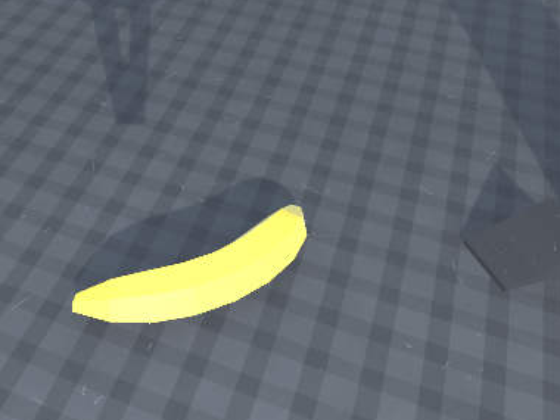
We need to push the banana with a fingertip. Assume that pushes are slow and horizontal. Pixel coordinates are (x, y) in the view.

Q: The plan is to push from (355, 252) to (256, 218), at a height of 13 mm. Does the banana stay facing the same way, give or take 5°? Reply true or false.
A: false
